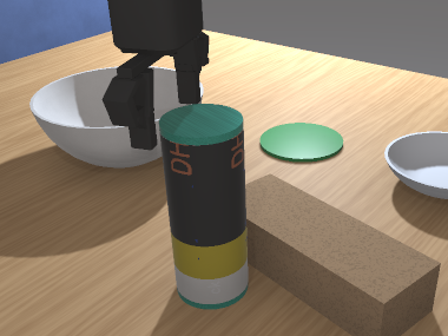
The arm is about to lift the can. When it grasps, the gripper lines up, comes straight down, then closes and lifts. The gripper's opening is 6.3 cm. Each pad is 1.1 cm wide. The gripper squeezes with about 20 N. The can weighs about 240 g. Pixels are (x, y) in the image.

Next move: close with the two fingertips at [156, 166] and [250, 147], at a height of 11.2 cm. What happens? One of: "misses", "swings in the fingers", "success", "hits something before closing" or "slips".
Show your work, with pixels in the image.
Way in: clear.
The fingers overlap it by 2.2 cm from their tips.
Width at the pads: 5.1 cm
Once gripped, the pads press on it about 10° from head-on.
Weight: about 240 g
Center of mass: [207, 209], 0.8 cm horizontally from the middle of where it's gripped
The pads can hold that.
Answer: success
